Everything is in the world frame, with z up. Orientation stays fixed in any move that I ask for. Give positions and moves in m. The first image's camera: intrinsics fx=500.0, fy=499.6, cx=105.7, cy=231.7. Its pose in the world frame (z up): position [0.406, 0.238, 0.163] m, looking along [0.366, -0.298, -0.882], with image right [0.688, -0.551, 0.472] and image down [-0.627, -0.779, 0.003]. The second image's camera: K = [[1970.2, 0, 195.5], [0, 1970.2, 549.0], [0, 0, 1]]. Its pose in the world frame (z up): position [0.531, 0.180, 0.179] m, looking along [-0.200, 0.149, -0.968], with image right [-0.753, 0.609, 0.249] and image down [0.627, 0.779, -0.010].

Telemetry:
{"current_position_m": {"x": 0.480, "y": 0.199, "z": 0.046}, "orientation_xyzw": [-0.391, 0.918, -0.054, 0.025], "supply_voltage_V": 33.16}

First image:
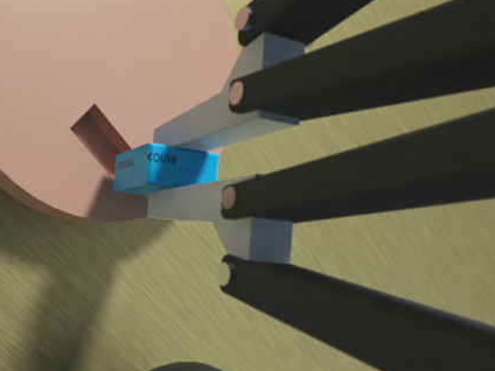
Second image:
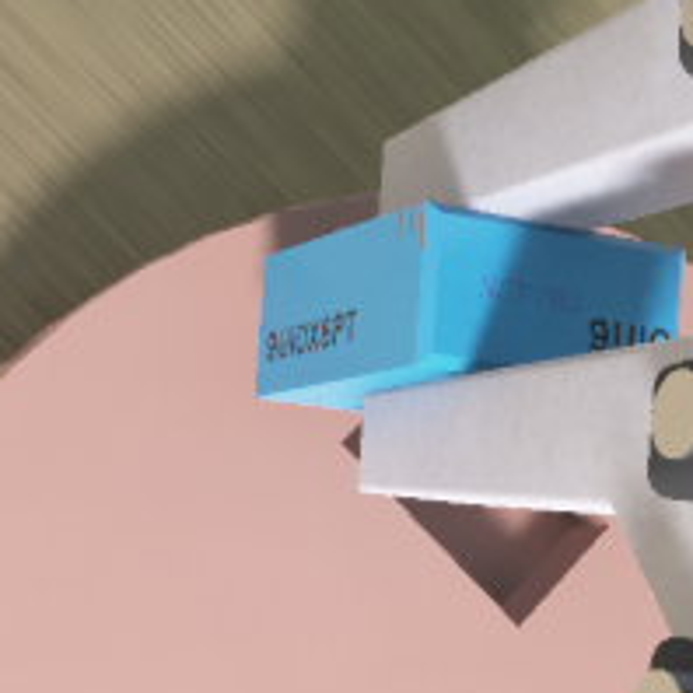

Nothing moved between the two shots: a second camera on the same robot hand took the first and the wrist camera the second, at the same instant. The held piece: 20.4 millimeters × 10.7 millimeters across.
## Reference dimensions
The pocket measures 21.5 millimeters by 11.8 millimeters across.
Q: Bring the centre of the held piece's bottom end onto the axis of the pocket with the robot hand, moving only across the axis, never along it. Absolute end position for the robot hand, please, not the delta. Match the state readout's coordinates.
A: {"x": 0.478, "y": 0.214, "z": 0.046}
